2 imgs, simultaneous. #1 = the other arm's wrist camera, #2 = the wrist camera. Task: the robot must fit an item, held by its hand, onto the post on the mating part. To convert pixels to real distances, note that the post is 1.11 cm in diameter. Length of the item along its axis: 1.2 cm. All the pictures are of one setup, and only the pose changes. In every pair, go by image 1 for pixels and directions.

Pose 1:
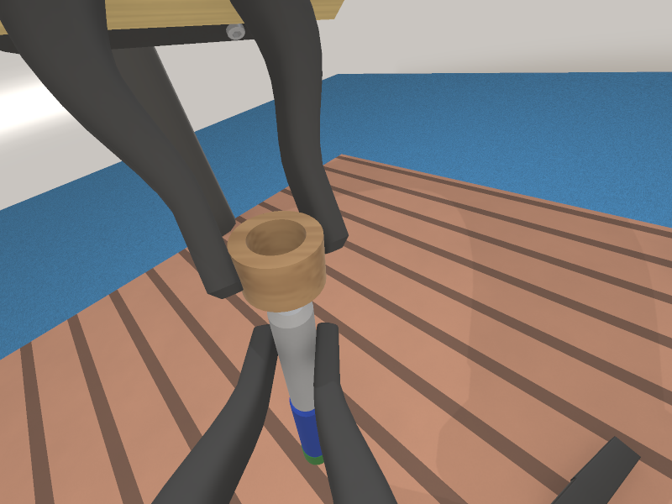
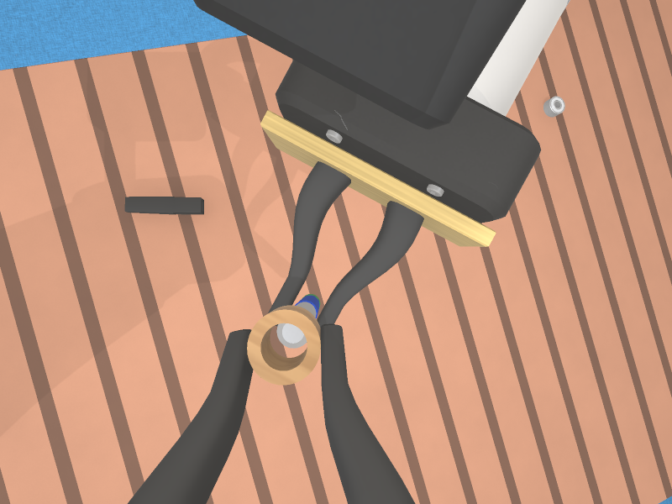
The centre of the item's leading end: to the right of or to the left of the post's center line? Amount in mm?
0.0 mm

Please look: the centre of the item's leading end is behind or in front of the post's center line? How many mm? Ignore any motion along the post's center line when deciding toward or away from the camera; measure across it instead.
0.0 mm

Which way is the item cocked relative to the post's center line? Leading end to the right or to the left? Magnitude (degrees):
0.0 degrees

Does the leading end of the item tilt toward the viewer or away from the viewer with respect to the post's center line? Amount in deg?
0.0 degrees
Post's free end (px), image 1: [289, 303]
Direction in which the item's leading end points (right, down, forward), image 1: [0.02, 0.78, 0.63]

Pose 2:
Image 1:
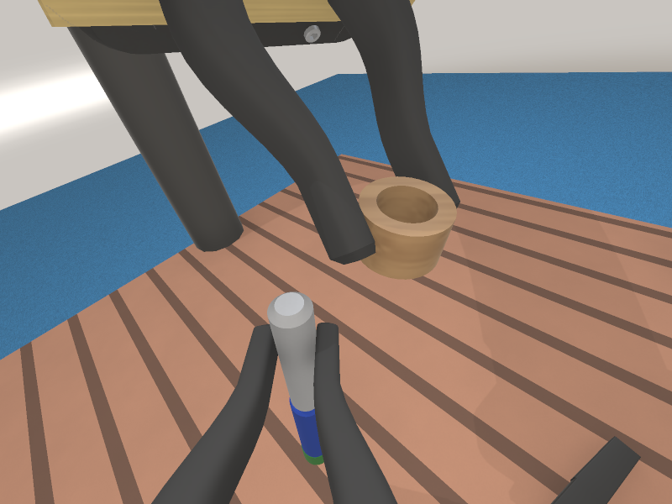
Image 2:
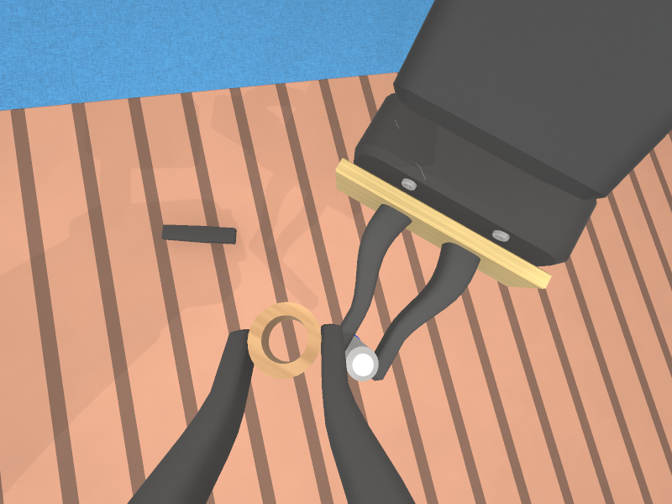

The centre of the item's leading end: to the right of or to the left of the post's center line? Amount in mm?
Right, 24.5 mm

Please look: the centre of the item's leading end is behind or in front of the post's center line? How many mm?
Behind, 4.2 mm

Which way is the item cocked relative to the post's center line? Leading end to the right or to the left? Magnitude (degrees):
Left, 2.9 degrees

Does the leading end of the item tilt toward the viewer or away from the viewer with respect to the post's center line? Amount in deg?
Away, 6.6 degrees
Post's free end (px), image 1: [289, 303]
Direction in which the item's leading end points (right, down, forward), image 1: [-0.03, 0.70, 0.71]

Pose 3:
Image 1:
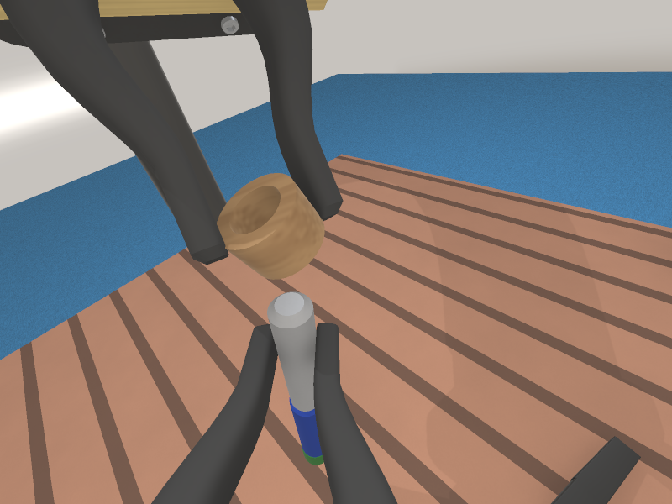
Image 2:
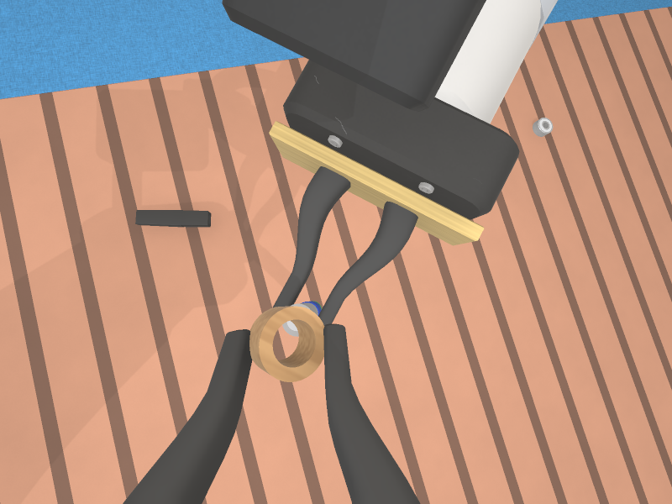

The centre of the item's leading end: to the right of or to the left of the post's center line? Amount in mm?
Right, 2.1 mm

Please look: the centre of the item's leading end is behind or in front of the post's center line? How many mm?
Behind, 5.0 mm

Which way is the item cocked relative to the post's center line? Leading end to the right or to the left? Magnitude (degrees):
Right, 26.0 degrees

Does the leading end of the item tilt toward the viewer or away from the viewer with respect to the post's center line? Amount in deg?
Away, 9.1 degrees
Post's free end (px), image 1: [289, 303]
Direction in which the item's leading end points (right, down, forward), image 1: [0.41, 0.53, 0.74]

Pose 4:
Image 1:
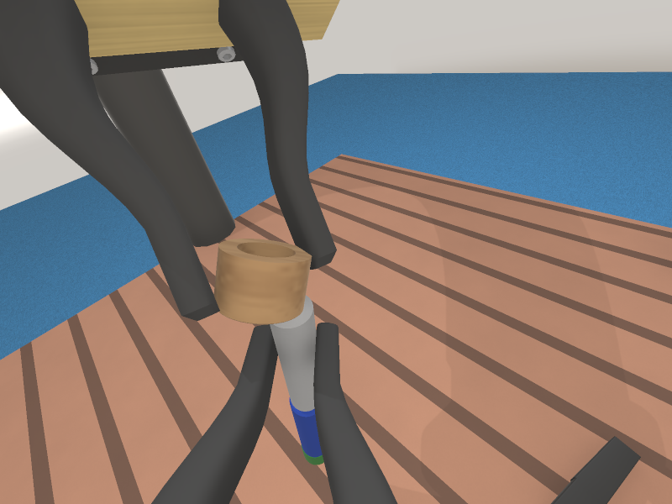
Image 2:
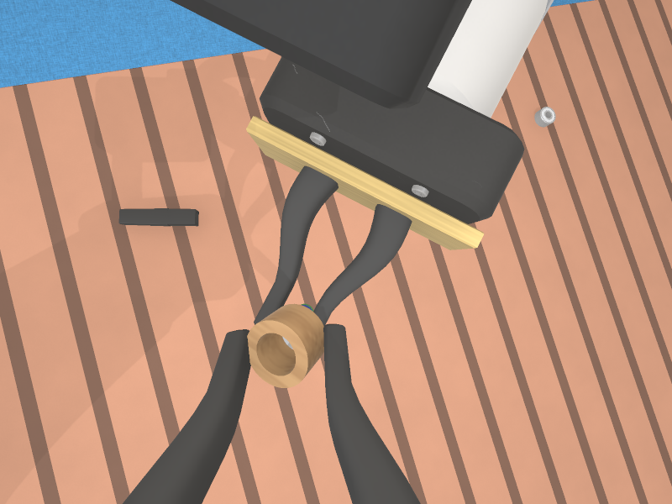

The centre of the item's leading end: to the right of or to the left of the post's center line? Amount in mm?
Left, 6.2 mm

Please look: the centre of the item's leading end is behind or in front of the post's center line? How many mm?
In front, 3.1 mm

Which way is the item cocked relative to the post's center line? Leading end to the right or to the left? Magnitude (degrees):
Left, 19.3 degrees

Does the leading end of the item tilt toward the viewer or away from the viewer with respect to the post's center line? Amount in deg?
Toward, 23.0 degrees
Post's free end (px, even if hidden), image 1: [289, 303]
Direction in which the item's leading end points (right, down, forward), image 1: [-0.17, 0.97, 0.19]

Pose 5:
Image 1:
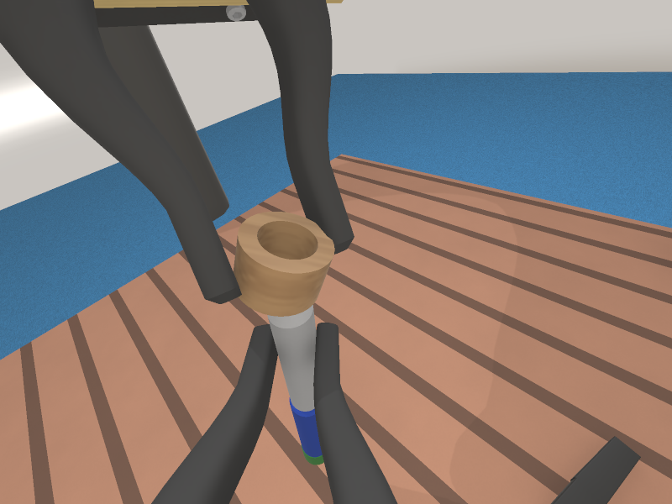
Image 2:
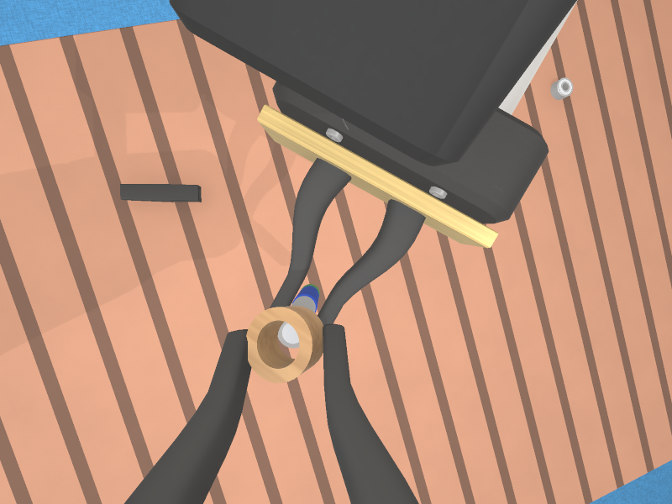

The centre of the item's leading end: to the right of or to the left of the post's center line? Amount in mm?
Left, 1.6 mm

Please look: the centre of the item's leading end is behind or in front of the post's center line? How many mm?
In front, 1.1 mm

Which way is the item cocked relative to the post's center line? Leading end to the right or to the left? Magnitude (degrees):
Left, 17.9 degrees
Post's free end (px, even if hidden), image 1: [289, 303]
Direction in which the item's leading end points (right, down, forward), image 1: [-0.29, 0.76, 0.58]
